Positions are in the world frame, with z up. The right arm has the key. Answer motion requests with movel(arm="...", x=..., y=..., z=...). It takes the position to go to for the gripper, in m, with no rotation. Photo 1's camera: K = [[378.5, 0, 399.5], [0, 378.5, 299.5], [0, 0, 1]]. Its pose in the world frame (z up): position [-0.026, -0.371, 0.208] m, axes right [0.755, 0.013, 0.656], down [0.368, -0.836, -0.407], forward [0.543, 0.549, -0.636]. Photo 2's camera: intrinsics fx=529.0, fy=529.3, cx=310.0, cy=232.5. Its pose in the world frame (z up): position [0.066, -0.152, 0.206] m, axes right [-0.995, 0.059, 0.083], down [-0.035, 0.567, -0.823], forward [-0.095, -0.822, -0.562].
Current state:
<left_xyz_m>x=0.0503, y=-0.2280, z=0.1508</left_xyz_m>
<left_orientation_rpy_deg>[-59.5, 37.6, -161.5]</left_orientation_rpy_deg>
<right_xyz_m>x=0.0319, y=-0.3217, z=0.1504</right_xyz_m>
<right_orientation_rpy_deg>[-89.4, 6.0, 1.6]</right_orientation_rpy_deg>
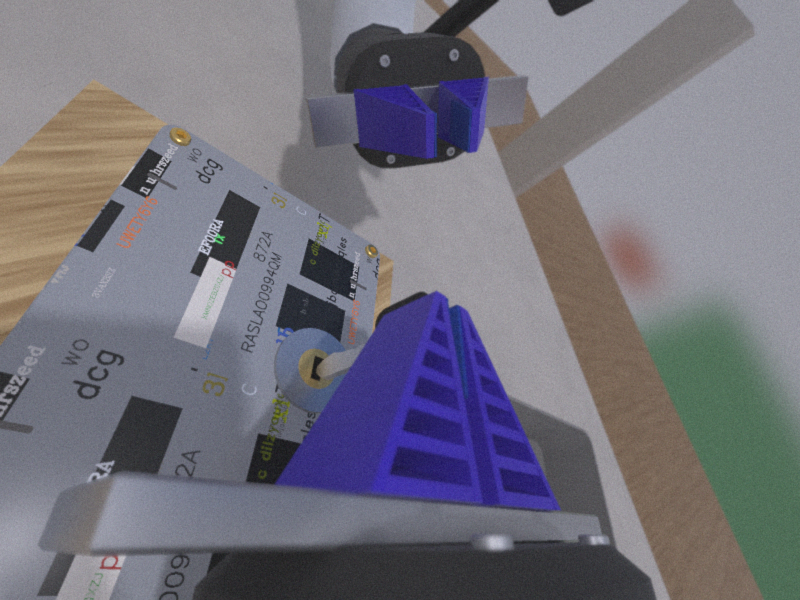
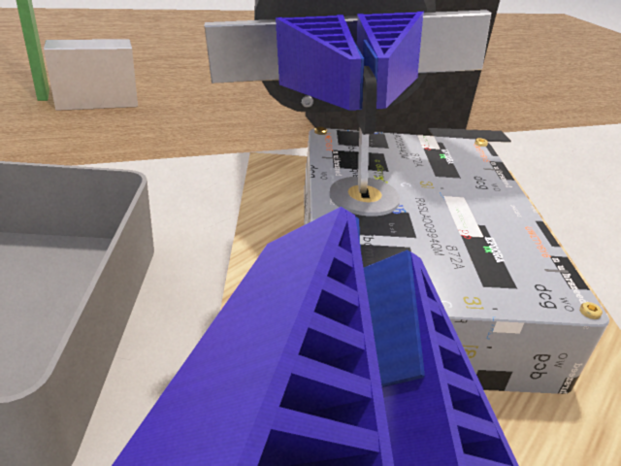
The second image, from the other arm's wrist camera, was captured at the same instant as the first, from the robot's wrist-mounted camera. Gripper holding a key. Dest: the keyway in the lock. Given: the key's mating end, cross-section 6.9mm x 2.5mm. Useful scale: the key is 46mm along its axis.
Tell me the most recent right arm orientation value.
[-89.4, 6.0, 1.6]
